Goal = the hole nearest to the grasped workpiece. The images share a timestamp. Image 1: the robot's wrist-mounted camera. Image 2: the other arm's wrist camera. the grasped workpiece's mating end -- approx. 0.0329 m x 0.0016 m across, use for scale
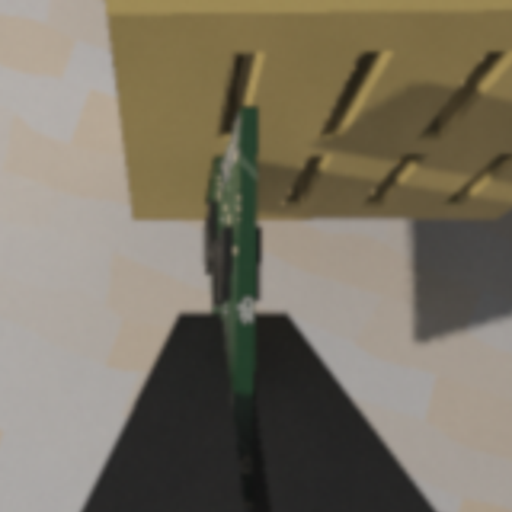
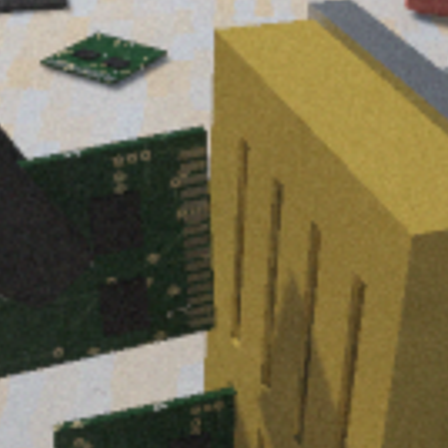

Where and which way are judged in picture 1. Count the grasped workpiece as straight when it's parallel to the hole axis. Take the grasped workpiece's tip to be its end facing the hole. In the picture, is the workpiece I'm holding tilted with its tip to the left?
No
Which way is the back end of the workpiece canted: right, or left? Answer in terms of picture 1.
It's canted left.
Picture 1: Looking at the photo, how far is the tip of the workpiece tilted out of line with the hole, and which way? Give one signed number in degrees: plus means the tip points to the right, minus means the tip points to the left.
2°
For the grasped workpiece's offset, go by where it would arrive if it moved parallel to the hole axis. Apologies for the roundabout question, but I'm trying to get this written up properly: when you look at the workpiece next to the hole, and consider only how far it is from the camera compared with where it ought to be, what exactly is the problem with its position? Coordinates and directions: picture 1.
It's too close to the camera
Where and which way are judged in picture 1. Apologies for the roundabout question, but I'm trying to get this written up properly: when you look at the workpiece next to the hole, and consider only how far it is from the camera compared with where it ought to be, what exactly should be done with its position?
Move it farther from the camera
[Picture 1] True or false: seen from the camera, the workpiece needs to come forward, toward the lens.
False
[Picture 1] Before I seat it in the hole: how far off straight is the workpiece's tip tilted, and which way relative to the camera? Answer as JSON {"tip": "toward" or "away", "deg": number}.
{"tip": "toward", "deg": 4}
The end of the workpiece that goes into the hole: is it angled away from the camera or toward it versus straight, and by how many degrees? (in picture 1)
Toward the camera, 4°
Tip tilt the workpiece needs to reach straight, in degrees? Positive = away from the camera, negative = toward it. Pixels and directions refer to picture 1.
+4°
